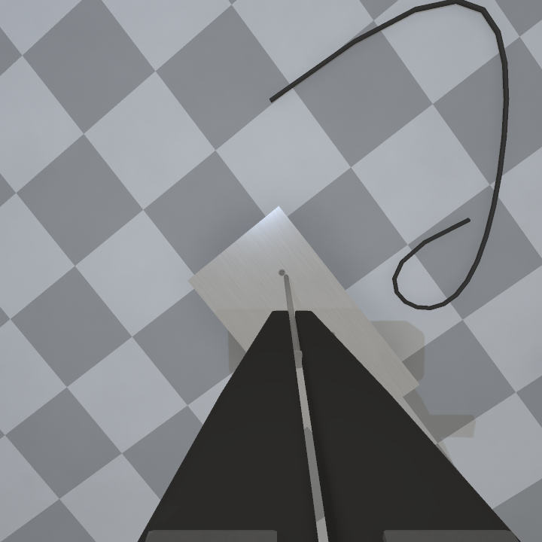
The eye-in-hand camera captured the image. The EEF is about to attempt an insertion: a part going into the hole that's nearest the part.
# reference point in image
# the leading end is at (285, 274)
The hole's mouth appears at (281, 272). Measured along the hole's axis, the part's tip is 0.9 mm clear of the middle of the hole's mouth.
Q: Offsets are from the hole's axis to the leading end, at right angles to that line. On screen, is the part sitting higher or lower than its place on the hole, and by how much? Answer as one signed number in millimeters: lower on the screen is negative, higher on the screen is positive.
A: -0.9 mm
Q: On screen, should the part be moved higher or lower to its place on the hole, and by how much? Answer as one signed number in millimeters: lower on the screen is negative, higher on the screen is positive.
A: +0.9 mm
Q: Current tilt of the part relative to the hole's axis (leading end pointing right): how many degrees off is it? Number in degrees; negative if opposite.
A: -2.5
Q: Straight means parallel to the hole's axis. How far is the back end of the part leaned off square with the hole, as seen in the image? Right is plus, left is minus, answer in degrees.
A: 2.5°
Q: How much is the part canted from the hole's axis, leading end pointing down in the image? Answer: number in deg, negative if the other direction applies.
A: -12.1
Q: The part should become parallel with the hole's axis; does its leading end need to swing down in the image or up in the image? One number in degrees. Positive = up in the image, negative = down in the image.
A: -12.1
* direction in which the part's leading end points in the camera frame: [0.00, -0.31, 0.95]
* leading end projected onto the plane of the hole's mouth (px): (285, 274)
